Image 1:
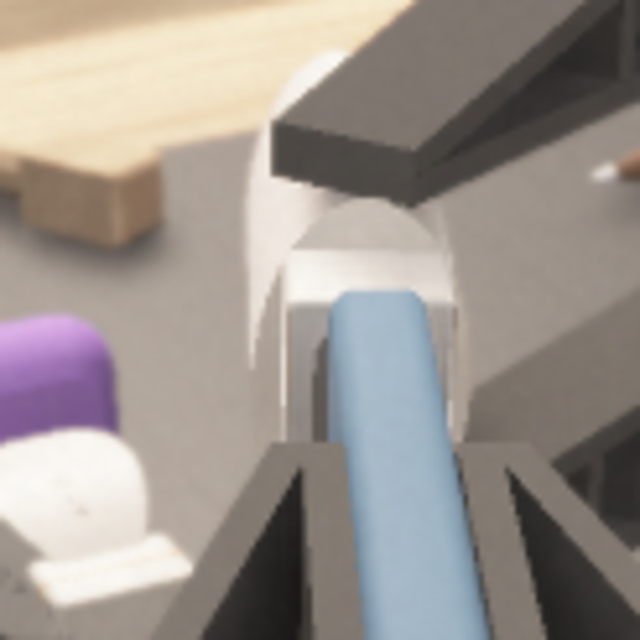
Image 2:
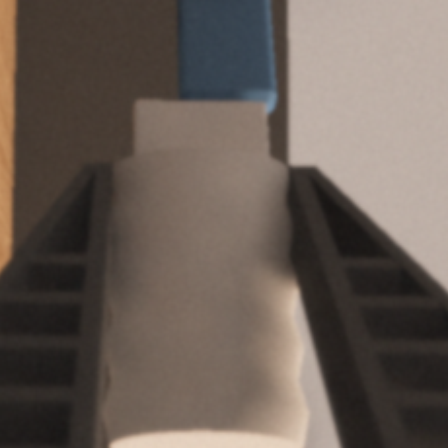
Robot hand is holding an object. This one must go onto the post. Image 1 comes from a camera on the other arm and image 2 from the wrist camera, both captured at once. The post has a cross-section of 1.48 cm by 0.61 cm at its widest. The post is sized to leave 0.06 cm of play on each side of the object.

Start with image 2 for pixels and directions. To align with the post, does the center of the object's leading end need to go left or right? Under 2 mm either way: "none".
Right

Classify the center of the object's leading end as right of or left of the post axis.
Left

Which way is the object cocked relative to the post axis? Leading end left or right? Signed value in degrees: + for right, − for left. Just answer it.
0

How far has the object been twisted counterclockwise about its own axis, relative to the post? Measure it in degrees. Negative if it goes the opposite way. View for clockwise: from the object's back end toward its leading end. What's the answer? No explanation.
1

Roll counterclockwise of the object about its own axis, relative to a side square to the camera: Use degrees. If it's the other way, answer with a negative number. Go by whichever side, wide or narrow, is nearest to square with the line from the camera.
-4
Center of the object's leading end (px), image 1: [367, 443]
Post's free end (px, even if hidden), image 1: [374, 390]
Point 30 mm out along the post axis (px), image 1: [354, 236]
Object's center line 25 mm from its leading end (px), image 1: [351, 308]
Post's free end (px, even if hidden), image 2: [227, 109]
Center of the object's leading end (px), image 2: [198, 120]
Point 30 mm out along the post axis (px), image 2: [234, 288]
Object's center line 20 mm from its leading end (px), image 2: [200, 237]
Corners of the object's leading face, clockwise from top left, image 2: [133, 99], [266, 100], [258, 141], [133, 139]
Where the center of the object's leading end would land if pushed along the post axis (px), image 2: [197, 110]
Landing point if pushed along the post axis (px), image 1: [369, 455]

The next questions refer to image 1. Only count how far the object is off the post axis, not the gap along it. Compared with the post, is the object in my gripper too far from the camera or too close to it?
It's too far from the camera.

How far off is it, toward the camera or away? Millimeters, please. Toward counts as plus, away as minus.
-4.4 mm
